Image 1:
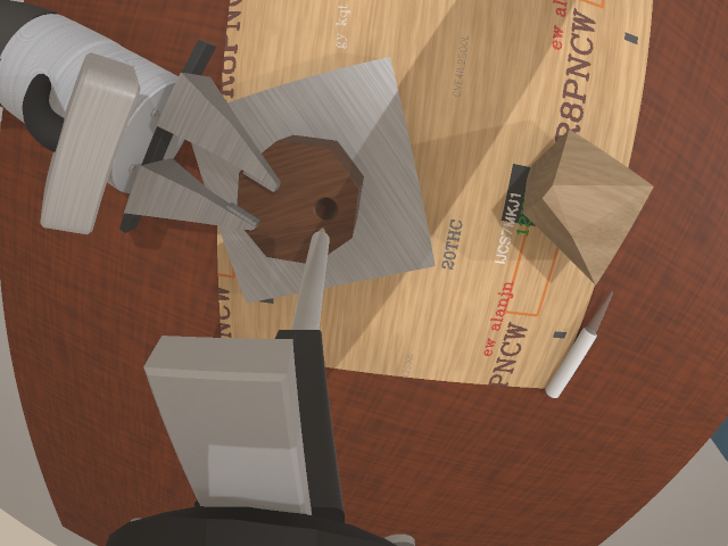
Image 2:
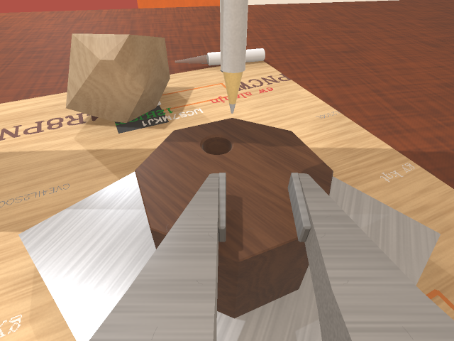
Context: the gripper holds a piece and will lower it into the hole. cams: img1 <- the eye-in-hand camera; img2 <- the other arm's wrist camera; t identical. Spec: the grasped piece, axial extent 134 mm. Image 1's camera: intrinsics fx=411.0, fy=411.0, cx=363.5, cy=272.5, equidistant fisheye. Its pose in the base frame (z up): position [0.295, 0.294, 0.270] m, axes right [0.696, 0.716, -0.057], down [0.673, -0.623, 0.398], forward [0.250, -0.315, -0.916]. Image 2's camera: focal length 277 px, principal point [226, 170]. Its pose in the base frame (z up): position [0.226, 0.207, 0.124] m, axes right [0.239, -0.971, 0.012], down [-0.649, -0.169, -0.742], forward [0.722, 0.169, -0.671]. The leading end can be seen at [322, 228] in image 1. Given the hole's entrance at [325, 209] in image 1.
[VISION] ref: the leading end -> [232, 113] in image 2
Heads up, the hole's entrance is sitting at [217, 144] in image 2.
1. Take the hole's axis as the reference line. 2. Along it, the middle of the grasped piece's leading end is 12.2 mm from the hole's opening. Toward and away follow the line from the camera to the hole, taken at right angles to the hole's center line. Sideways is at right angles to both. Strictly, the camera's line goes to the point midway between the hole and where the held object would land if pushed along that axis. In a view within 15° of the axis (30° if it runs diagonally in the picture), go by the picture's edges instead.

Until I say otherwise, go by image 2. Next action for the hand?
Swing the piece's rear end 5.7° toward the camera, pivoting on its leading end. Move the piece 5.9 mm left and 3.7 mm toward the camera. Then push it straight in.
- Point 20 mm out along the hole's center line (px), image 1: [319, 219]
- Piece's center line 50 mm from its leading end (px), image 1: [315, 270]
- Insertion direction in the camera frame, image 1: [0.06, -0.40, 0.92]
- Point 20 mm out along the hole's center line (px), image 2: [216, 98]
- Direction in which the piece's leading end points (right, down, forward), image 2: [0.00, 0.80, 0.59]
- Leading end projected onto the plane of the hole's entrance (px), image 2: [231, 139]
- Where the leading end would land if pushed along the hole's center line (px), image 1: [325, 221]
